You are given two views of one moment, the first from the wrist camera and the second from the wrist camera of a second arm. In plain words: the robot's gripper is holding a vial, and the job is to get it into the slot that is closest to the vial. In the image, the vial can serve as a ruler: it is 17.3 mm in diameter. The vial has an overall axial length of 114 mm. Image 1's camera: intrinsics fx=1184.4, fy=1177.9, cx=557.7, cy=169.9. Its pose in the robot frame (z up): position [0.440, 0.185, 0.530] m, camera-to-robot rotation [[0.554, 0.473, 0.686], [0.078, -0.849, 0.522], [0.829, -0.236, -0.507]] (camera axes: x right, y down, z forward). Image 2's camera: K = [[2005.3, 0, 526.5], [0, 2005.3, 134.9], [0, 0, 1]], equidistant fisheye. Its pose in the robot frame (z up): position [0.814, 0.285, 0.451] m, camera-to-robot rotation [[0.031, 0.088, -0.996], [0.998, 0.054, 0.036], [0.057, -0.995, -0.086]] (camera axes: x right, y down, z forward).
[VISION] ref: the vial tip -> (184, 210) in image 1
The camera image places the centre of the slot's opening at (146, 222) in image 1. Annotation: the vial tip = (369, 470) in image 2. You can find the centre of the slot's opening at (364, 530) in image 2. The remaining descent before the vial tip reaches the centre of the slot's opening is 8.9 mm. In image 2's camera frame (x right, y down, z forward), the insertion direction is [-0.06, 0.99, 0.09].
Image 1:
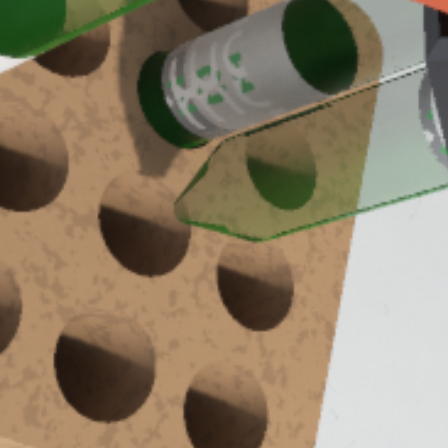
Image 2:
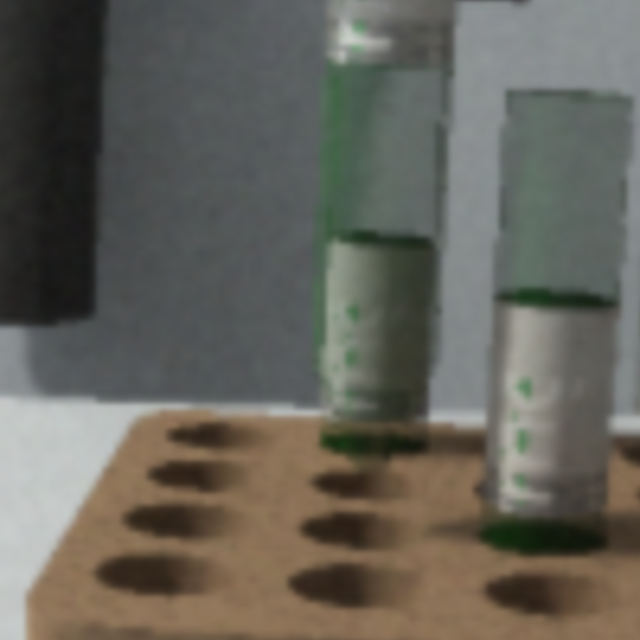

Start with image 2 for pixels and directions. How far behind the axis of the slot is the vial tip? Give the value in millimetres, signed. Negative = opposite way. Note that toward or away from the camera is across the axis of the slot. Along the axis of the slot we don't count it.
-0.3
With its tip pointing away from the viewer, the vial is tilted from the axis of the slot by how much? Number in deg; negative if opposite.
0
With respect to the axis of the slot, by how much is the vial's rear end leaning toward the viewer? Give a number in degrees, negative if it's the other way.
0
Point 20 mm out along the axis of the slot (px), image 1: (228, 196)
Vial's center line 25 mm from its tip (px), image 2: (377, 294)
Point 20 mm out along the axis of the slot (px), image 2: (370, 392)
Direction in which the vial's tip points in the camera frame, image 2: [-0.06, 0.99, 0.09]
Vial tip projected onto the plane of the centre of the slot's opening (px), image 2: (366, 531)
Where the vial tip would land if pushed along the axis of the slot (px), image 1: (148, 221)
